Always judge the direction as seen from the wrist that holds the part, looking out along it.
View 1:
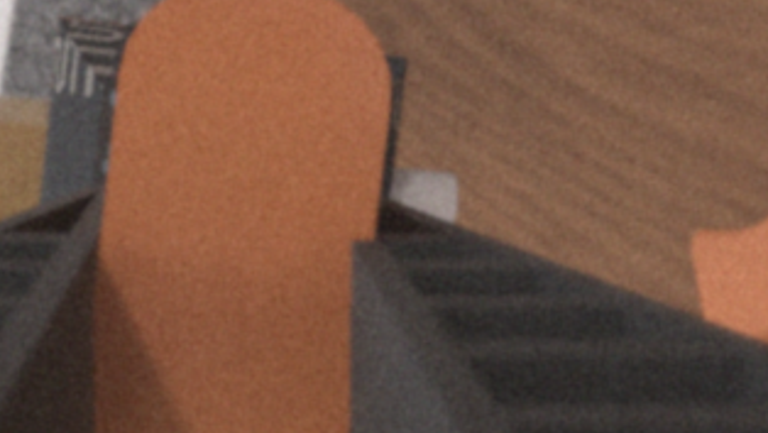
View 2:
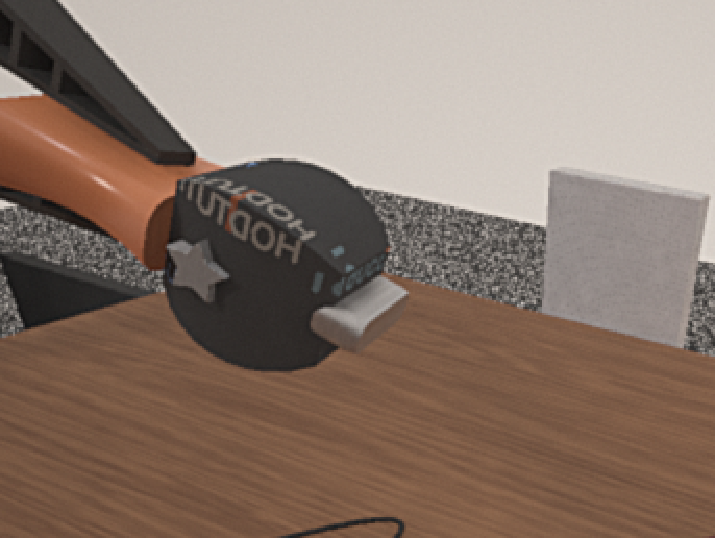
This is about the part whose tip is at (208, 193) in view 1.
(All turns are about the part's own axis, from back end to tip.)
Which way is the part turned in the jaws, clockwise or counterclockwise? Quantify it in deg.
7 degrees clockwise

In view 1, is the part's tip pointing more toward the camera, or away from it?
Away

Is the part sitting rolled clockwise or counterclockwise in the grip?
Clockwise
